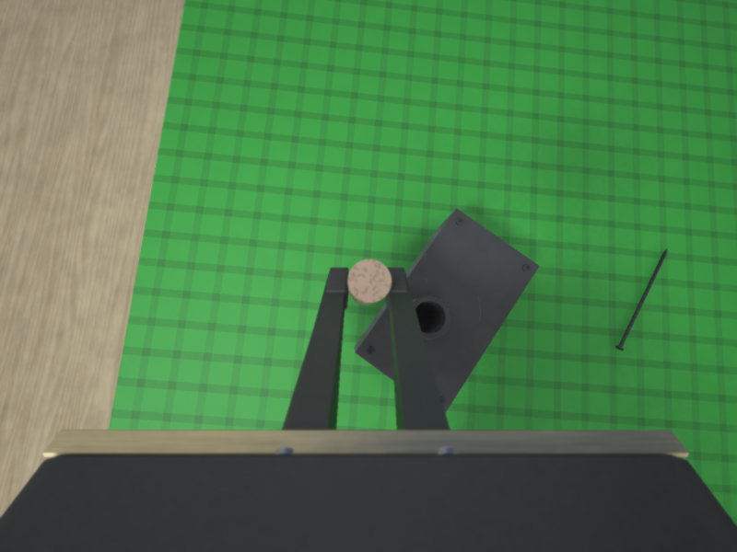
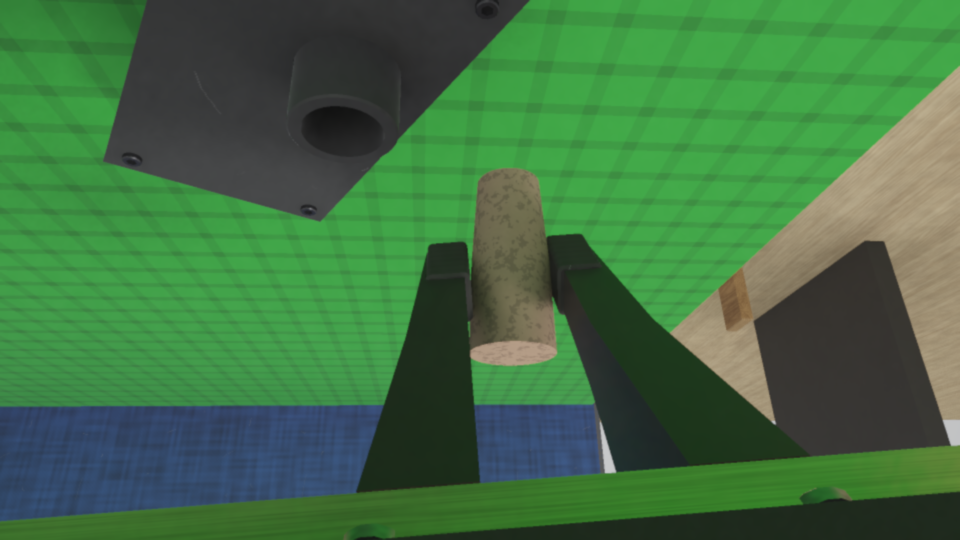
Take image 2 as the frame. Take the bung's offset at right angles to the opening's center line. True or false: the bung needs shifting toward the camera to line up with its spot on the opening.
True
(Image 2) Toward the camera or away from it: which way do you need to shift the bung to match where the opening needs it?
Toward
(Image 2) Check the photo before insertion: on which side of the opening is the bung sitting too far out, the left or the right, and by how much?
The right, 32.2 mm
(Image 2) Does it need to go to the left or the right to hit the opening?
left
